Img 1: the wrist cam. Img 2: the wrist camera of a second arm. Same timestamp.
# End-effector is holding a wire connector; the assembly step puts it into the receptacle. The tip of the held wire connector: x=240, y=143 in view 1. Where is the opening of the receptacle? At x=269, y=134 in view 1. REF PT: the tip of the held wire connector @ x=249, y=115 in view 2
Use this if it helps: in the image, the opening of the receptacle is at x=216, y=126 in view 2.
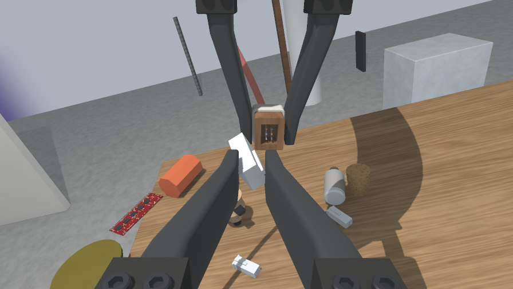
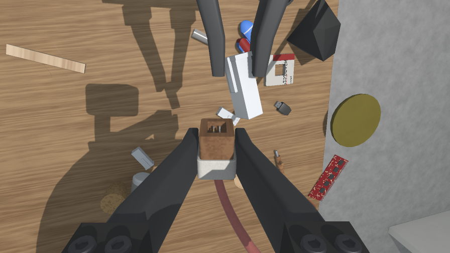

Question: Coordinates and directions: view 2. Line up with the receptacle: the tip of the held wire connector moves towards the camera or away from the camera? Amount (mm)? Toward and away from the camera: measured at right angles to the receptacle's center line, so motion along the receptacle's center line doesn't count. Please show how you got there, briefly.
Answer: View 2: leading end at x=249, y=115, receptacle at x=216, y=126
View 1: leading end at x=240, y=143, receptacle at x=269, y=134
Let g be the gap along the axis, d the offset away from view 2's camera, and s the offset to the right in view 2
s ≈ 15.5 mm
In view 2 it looks 5.5 mm out along the axis: 0.88 g + 0.47 d - 0.04 s = 5.5
In view 1 it looks 2.1 mm out along the axis: 0.36 g + 0.9 d - 0.23 s = 2.1
Solving: g = 4.6 mm, d = 4.5 mm
=> Towards, 4.5 mm

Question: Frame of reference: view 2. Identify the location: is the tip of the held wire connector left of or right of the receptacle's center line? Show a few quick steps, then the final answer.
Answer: Leading end at x=249, y=115, receptacle at x=216, y=126
Gap along the axis ≈ 4.5 mm
Pushed straight in, it lands at x=248, y=123
Its miss has a component of 31.6 px right
Scale that way ≈ 2.04 px/mm
Offset = 31.6 / 2.04 = 15.5 mm
=> Right

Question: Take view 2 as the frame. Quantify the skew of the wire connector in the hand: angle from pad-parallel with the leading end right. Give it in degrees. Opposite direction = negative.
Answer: 15

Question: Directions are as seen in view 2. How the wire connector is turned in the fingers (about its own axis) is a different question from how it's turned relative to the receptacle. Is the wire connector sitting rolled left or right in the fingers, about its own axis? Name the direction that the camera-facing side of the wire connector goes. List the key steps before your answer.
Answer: Across its leading end, its midline runs from x=242, y=118 to x=255, y=112
Square in the fingers, that would run from x=240, y=117 to x=257, y=113
So it's rolled about 29° right
=> Right

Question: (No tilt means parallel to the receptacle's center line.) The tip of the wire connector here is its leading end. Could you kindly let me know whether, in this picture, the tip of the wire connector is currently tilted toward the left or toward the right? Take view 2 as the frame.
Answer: The tip is tilted toward the right.

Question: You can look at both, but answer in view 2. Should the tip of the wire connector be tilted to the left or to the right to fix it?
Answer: The tip should be tilted to the left.

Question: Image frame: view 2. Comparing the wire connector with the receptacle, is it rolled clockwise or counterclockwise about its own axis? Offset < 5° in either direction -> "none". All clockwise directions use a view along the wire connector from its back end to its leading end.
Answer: Counterclockwise

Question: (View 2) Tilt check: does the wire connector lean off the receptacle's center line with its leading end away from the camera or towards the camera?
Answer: Towards

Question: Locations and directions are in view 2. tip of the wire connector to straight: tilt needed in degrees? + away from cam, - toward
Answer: +10°
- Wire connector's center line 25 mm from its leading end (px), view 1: x=251, y=172
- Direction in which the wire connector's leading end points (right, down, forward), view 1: [-0.25, -0.55, 0.79]
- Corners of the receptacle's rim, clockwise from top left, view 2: x=207, y=121, x=225, y=121, x=226, y=132, x=206, y=132
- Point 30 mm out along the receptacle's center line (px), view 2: x=216, y=64
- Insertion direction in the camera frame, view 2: [-0.01, 0.88, 0.48]
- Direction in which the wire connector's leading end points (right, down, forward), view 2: [0.25, 0.92, 0.29]
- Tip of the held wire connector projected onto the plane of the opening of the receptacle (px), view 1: x=240, y=140

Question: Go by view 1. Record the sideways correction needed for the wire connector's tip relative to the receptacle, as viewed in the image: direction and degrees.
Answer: Right, 14°

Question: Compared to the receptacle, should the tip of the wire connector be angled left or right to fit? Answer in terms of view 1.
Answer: Right.
